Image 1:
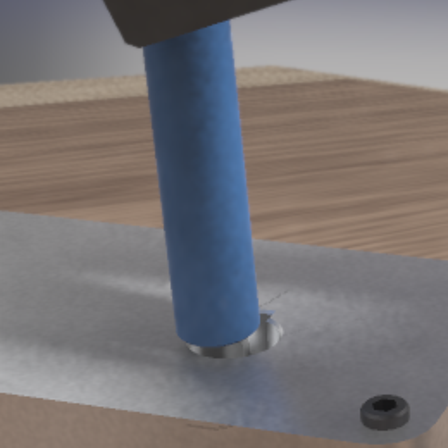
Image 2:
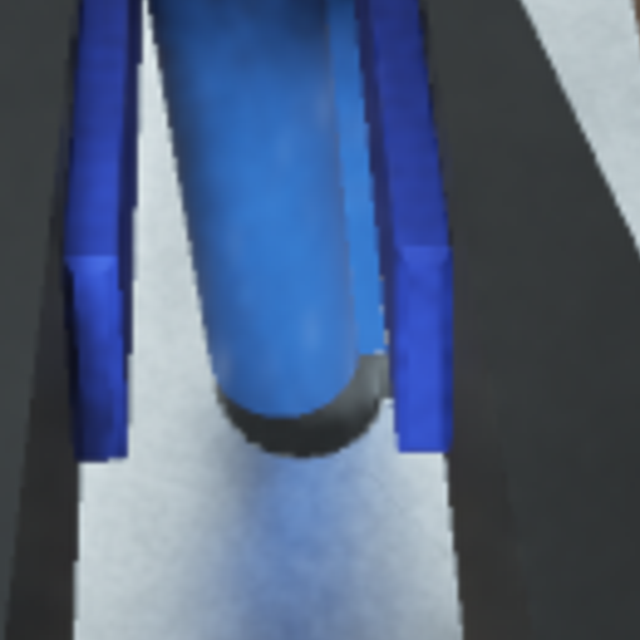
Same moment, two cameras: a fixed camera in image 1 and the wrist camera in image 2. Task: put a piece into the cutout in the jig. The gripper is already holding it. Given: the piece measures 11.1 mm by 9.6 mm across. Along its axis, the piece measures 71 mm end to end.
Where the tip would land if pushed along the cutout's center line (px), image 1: x=219, y=338
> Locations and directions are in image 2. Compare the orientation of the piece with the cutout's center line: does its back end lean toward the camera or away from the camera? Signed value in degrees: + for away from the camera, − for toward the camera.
0
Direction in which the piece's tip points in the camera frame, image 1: [0.04, 0.93, 0.36]
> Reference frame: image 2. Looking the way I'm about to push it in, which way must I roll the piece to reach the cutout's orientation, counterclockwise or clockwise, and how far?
Clockwise, 3°.
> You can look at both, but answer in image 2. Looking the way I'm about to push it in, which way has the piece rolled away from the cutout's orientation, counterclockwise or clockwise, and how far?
Counterclockwise, 3°.
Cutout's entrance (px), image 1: x=234, y=335
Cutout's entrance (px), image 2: x=301, y=380
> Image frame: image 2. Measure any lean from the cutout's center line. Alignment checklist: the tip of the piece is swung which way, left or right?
right
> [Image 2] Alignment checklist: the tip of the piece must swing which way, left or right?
left
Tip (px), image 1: x=218, y=328
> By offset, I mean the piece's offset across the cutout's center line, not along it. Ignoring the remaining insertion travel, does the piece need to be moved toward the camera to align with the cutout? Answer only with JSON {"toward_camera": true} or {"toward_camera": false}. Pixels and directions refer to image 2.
{"toward_camera": true}
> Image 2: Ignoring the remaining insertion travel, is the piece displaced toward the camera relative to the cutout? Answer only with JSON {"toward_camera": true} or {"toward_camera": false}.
{"toward_camera": false}
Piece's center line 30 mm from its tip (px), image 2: x=249, y=93
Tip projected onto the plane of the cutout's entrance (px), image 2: x=284, y=361
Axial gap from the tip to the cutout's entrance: 1.3 mm
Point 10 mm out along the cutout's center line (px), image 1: x=228, y=256
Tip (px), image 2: x=284, y=351
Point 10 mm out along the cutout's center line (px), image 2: x=299, y=302
